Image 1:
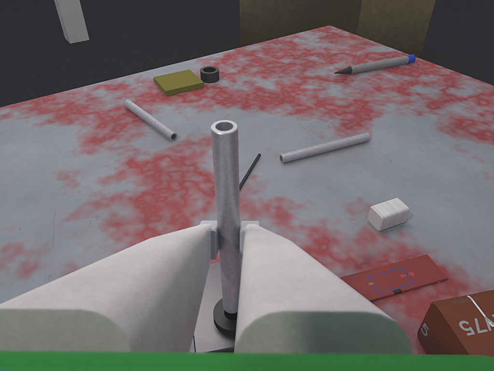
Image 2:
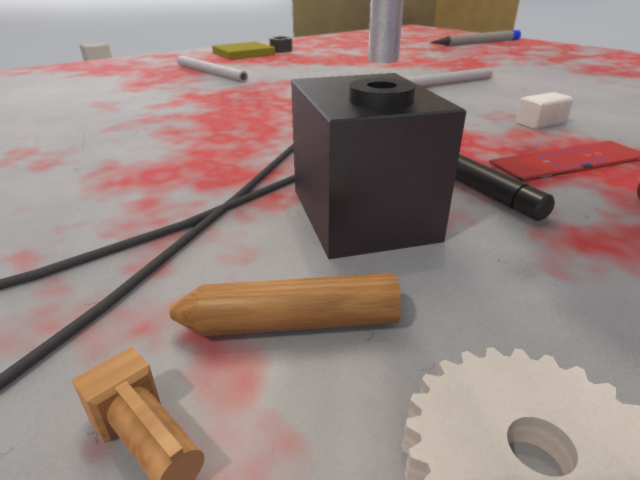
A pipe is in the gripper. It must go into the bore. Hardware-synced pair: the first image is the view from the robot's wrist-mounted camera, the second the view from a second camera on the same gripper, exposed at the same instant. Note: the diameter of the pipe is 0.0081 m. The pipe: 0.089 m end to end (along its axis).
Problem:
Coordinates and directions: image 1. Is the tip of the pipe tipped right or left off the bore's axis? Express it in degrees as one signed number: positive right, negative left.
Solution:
0.0

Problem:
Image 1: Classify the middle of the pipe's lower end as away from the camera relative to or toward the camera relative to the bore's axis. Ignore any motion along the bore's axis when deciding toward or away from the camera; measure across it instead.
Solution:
toward

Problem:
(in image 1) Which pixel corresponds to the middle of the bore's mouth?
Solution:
[233, 312]

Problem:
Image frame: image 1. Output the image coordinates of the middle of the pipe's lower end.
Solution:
[232, 305]

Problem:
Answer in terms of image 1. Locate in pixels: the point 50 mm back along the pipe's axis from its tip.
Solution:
[228, 222]

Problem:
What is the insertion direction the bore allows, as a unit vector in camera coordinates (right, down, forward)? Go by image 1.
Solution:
[0.00, 0.78, 0.63]

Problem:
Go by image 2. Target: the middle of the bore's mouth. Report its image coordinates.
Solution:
[382, 84]

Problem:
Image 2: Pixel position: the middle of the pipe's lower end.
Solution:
[383, 60]

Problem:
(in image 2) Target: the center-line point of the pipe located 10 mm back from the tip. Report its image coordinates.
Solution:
[386, 18]

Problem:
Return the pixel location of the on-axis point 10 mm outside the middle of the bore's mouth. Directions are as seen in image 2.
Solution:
[384, 45]

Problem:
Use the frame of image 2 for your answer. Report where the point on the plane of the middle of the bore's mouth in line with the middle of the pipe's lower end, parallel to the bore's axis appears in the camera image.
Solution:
[381, 85]

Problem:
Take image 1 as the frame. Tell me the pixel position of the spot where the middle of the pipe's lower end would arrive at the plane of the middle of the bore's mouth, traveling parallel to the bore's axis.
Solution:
[232, 313]

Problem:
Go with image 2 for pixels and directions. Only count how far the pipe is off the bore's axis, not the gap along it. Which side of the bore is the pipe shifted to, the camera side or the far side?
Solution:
The camera side, 1.0 mm.

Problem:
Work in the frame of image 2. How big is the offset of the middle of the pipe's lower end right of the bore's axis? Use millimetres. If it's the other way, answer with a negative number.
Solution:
-0.1
